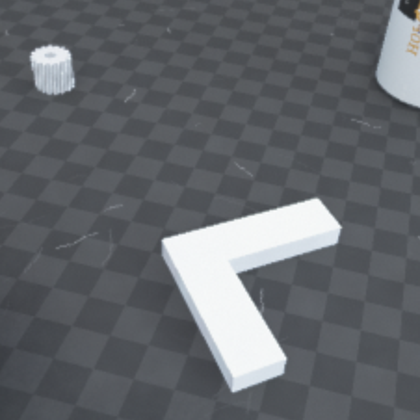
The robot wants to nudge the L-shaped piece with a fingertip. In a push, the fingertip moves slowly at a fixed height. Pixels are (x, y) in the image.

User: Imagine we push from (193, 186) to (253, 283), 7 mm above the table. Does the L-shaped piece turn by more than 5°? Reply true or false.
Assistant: false
